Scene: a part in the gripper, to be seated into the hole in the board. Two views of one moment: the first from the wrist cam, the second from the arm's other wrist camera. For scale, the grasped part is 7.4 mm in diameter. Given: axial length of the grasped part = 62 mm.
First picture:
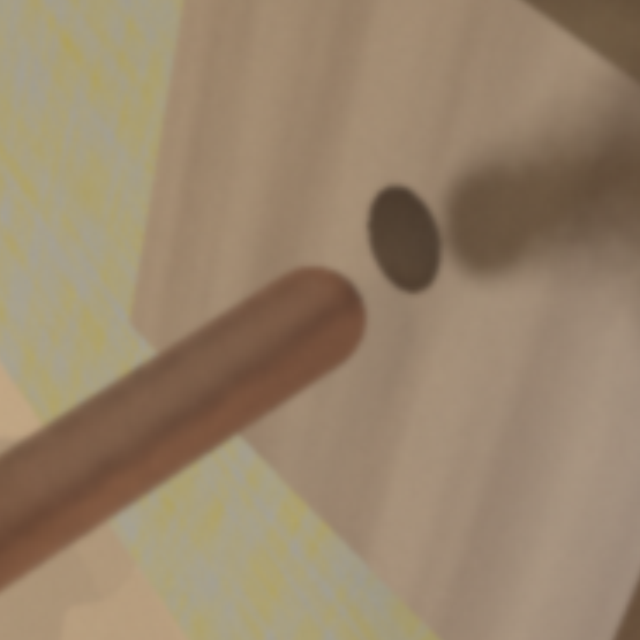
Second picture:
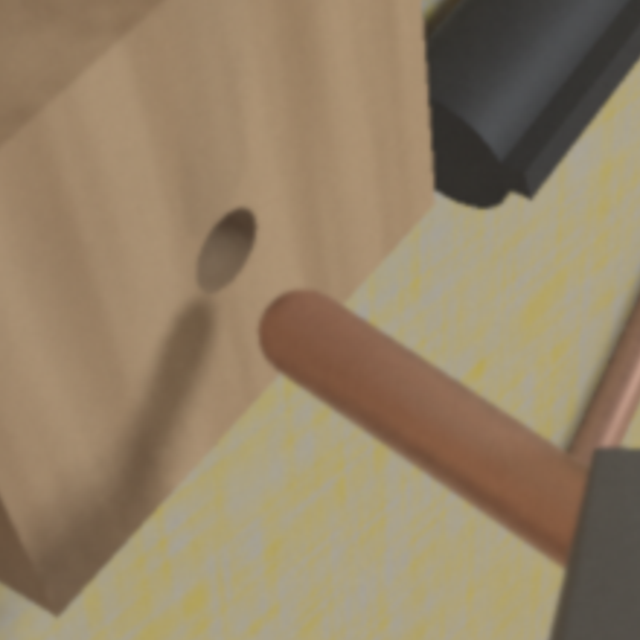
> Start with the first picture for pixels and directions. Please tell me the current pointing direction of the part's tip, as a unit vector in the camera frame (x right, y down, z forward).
[0.77, -0.50, 0.40]
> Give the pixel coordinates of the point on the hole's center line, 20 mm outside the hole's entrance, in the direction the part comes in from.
(172, 312)
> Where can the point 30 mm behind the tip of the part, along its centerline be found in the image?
(16, 512)
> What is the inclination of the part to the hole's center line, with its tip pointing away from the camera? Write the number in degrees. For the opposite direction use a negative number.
1
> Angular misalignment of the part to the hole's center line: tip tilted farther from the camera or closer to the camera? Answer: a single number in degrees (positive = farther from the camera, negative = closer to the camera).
1
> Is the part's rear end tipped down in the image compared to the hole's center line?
Yes
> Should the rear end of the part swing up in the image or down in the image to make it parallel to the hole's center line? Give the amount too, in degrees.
Up, 12°
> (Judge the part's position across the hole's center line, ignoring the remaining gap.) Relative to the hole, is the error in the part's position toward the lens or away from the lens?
Toward the lens
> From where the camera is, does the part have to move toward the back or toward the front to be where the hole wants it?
back
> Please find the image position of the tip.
(348, 296)
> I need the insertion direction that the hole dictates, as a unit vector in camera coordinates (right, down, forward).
[0.86, -0.30, 0.42]
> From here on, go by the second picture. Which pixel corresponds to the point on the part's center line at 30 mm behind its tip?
(546, 497)
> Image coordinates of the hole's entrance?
(226, 250)
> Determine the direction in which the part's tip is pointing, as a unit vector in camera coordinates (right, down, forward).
[-0.77, -0.50, 0.40]
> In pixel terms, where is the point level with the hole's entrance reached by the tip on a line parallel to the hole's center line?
(200, 273)
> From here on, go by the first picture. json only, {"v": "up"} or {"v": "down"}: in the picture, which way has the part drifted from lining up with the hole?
{"v": "down"}
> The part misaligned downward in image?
Yes
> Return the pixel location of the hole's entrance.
(403, 239)
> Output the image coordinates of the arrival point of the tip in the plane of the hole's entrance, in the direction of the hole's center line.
(432, 268)
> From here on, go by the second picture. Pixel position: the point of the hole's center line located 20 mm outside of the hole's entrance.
(426, 359)
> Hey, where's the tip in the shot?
(274, 314)
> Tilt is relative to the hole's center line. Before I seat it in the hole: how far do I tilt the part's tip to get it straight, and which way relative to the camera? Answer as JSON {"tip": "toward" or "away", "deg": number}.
{"tip": "toward", "deg": 12}
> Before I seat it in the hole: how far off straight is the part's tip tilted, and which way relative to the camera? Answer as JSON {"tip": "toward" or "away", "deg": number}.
{"tip": "away", "deg": 12}
